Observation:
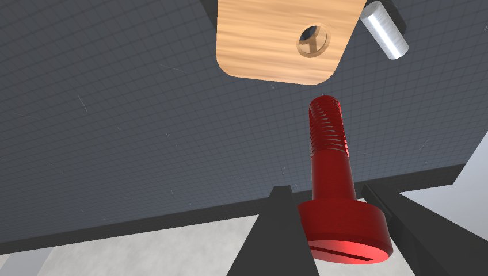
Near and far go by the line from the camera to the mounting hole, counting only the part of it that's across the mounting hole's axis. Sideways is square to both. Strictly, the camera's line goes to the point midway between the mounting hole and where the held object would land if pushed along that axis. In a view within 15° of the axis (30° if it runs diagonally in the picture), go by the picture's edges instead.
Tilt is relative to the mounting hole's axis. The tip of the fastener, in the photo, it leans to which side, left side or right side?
right
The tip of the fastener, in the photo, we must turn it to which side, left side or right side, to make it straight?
left
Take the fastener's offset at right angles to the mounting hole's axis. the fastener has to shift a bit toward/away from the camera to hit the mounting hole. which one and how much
toward, 15.7 mm
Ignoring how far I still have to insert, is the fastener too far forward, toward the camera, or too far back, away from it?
It's too far back.
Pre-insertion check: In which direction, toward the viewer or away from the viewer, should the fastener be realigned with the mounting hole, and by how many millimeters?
Toward the viewer, 15.7 mm
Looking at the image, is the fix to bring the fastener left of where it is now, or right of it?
The fix is to bring it right.
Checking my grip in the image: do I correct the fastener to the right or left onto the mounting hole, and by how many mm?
Right, 12.3 mm
